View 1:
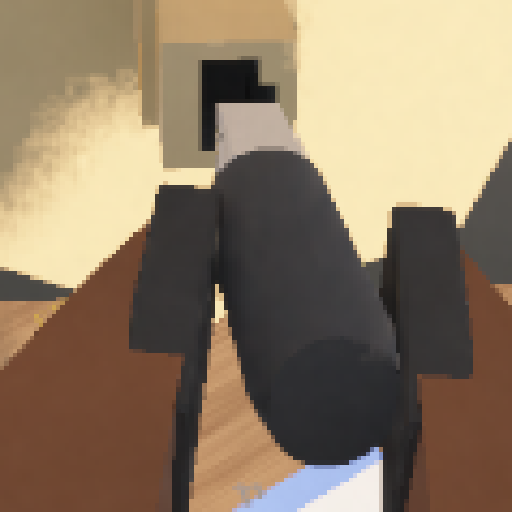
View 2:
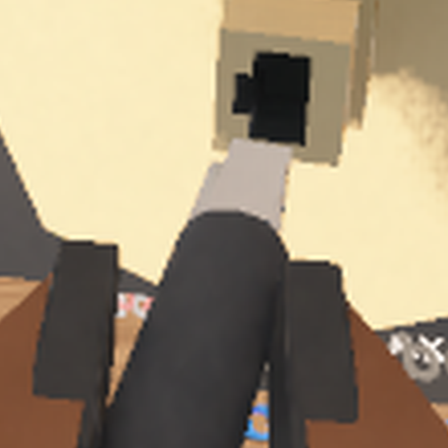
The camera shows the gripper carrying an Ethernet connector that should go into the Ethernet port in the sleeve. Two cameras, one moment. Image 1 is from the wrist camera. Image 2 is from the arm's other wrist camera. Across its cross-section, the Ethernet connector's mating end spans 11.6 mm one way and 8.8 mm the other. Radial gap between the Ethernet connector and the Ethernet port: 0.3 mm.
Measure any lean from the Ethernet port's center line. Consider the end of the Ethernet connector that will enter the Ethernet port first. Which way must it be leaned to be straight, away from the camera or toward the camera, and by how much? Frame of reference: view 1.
Toward the camera, 4°
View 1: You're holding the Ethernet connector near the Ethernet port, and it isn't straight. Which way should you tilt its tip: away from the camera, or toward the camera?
toward
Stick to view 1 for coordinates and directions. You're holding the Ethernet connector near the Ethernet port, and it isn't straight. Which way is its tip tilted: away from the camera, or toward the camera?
away
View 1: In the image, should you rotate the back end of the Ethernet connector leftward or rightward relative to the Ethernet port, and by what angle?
Leftward, 3°
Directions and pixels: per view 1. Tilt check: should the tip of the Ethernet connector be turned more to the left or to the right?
right
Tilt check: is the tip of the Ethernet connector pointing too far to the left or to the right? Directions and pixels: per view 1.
left
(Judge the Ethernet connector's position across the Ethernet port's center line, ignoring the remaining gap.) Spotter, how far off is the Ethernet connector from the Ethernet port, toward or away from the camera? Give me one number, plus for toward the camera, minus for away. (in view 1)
+3 mm
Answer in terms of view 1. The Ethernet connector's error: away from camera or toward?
Toward the camera.
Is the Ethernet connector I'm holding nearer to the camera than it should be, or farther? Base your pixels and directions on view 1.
It's nearer than it should be.
